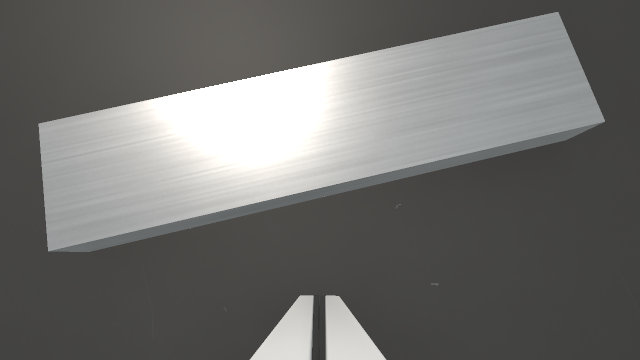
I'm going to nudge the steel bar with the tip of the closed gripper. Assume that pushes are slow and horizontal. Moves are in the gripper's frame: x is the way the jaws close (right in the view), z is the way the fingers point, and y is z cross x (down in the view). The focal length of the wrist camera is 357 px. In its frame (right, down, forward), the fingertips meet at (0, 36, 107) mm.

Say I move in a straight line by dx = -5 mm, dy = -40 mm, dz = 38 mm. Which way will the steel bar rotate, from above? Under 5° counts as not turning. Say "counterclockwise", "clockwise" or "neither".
clockwise

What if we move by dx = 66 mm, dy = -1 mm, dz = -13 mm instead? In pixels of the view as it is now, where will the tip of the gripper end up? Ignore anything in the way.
(567, 338)

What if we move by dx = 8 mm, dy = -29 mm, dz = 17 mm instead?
(348, 186)
